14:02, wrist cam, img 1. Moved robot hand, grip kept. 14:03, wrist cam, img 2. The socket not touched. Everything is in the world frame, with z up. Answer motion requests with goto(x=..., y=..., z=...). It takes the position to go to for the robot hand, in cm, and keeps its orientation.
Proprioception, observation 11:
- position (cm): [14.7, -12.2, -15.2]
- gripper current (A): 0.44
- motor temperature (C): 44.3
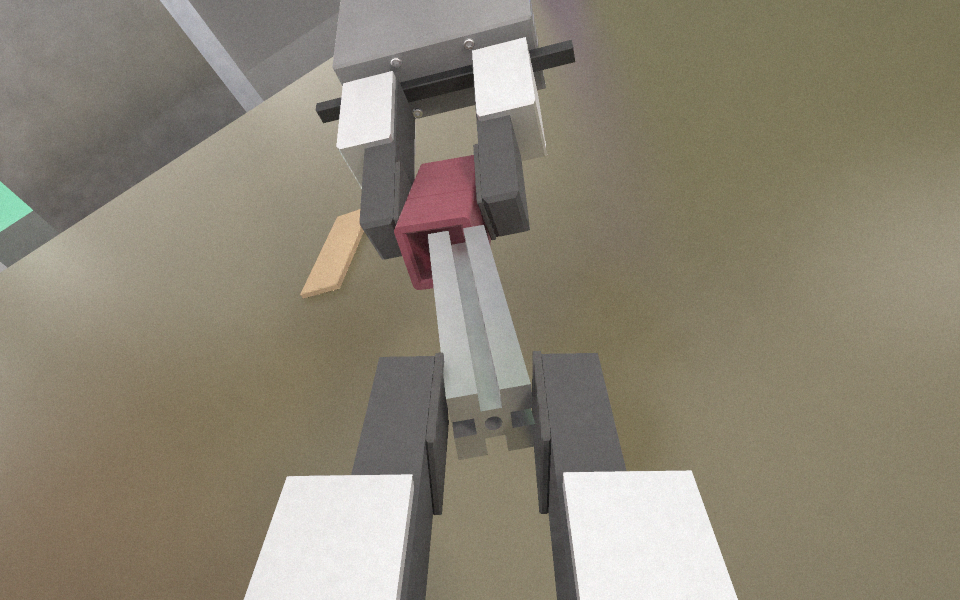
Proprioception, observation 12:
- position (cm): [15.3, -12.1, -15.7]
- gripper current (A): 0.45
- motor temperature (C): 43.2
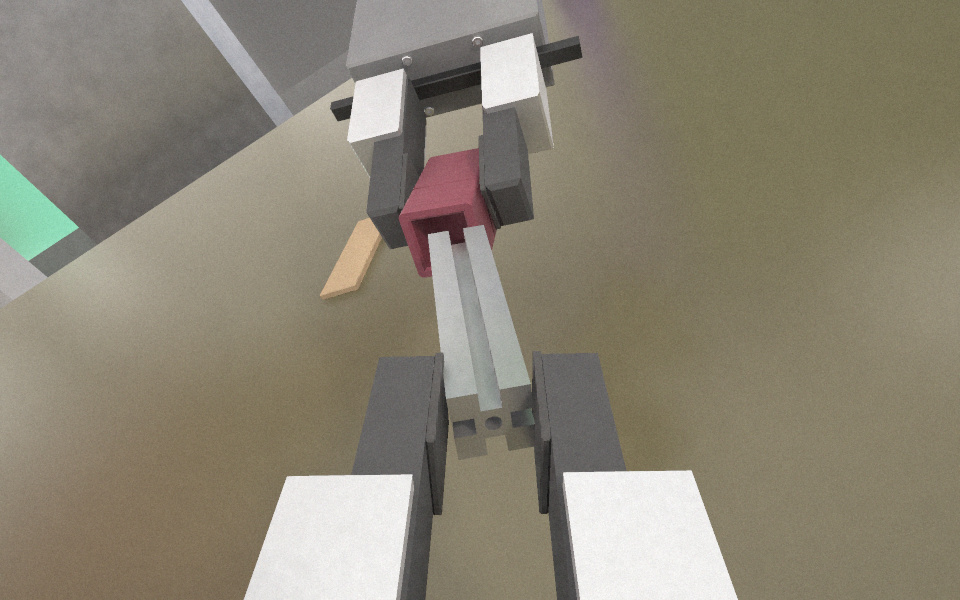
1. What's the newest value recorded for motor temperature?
43.2 C
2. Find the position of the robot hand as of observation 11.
[14.7, -12.2, -15.2]
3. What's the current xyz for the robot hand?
[15.3, -12.1, -15.7]
